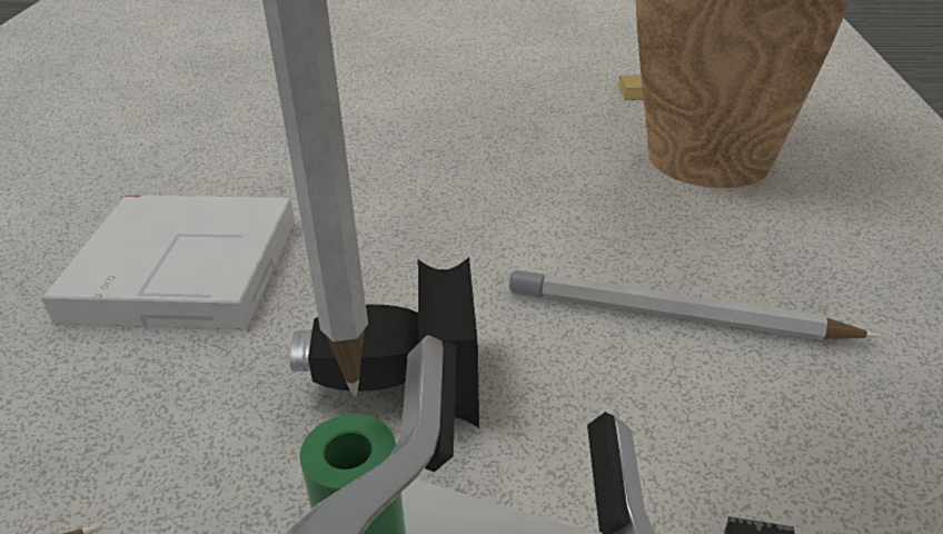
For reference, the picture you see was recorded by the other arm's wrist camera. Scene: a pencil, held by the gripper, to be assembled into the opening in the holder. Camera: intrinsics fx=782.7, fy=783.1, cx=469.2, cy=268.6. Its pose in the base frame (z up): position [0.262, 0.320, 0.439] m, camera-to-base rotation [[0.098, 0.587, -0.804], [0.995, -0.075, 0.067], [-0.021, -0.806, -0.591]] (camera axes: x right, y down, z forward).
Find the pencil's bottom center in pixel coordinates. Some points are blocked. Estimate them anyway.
[354, 394]
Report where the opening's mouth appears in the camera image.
[347, 449]
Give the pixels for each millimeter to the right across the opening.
5.4
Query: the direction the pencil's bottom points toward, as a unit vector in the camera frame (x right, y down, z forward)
[0.02, 0.81, 0.59]
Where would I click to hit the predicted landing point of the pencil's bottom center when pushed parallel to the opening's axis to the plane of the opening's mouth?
[358, 421]
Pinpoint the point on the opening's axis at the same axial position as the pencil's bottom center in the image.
[343, 422]
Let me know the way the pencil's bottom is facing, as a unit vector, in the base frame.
[0.00, 0.00, -1.00]
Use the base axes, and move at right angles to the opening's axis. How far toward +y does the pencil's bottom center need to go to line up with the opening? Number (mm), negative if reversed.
-1.9
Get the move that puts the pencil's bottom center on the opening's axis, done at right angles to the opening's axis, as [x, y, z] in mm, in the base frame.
[6.9, -1.9, 0.0]
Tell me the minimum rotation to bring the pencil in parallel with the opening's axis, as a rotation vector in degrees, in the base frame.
[0, 0, 0]
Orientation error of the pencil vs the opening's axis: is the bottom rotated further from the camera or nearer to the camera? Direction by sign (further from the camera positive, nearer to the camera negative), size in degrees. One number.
0
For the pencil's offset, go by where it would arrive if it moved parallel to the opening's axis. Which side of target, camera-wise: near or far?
Far.
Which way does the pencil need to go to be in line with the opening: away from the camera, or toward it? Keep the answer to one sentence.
It needs to go toward the camera.
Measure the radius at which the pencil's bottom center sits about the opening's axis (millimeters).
7.1
